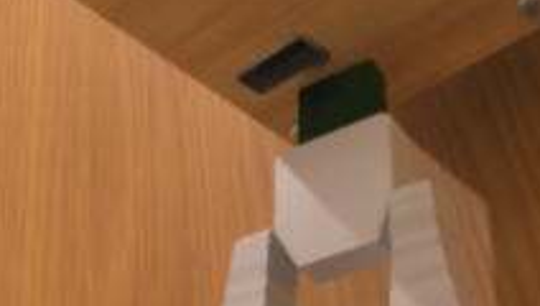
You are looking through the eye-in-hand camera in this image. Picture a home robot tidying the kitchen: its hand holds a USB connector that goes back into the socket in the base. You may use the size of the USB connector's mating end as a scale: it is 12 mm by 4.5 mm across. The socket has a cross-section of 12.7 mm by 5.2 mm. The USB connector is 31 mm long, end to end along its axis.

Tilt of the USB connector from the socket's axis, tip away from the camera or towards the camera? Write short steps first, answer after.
If it were straight, the USB connector would be seen about 49° from end-on
It's seen about 47° from end-on
Its rear end leans 49 - 47 = 2° towards the camera, so its tip points away from the camera
=> Away

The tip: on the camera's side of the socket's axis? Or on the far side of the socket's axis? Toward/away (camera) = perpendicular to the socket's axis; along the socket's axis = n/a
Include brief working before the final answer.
Tip at [341, 82], socket at [279, 67]
Gap along the axis ≈ 1.6 mm
Pushed straight in, it lands at [341, 73]
Its miss has a component of 4.2 px away from the camera
Scale that way ≈ 4.76 px/mm
Offset = 4.2 / 4.76 = 0.9 mm
=> Far side

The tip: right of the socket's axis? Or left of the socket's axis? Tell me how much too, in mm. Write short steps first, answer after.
Tip at [341, 82], socket at [279, 67]
Gap along the axis ≈ 1.6 mm
Pushed straight in, it lands at [341, 73]
Its miss has a component of 61.6 px right
Scale that way ≈ 7.05 px/mm
Offset = 61.6 / 7.05 = 8.7 mm
=> Right, 8.7 mm

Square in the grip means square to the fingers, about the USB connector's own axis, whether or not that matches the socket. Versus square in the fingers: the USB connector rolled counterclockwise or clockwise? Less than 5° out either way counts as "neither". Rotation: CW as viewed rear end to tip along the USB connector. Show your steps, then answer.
Across its tip, its midline runs from [305, 97] to [378, 66]
Square in the fingers, that would run from [305, 97] to [378, 66]
So it's rolled about 0°
=> neither

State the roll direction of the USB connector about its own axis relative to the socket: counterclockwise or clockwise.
Clockwise

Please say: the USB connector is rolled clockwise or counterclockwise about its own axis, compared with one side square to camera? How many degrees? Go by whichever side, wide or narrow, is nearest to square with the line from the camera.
Counterclockwise, 29°

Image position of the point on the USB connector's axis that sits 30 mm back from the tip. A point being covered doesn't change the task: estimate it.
[345, 258]

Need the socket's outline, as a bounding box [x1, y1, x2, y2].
[234, 36, 325, 96]

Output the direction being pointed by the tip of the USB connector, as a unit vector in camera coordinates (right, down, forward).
[-0.02, -0.85, 0.53]

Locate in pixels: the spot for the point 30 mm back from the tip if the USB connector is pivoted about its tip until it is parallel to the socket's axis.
[340, 264]

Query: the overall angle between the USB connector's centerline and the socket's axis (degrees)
3°
